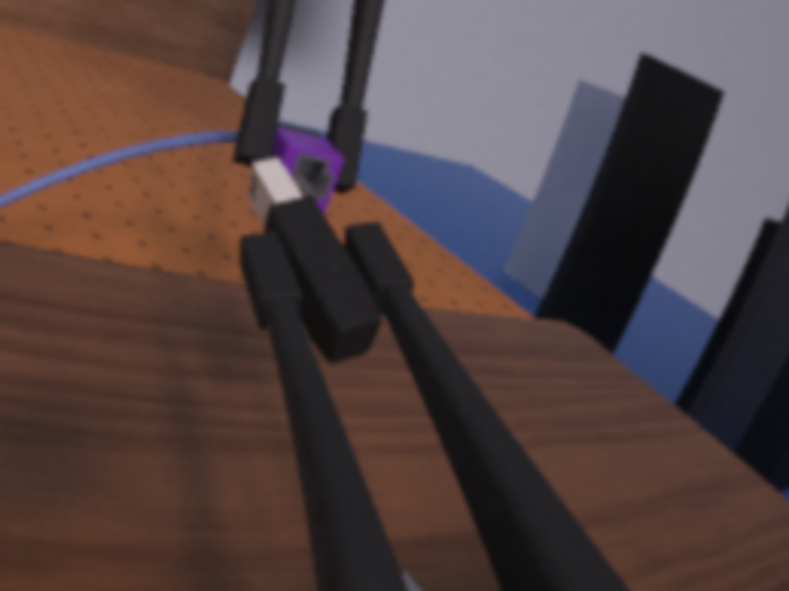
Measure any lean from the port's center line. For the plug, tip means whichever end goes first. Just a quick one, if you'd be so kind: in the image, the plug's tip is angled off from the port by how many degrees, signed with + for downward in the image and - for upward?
-23°
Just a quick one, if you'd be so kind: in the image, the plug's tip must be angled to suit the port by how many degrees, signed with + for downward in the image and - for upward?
+23°
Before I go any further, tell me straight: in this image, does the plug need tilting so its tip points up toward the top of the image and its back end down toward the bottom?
No
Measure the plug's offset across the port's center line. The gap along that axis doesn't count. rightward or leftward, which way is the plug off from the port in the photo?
leftward
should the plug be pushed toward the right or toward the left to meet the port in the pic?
toward the right
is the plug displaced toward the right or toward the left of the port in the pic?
toward the left
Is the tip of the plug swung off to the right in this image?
No.
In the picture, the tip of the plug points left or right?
left
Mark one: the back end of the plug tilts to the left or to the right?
right
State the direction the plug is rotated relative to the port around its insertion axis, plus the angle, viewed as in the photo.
counterclockwise, 17°
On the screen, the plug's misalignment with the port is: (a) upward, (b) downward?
(a) upward
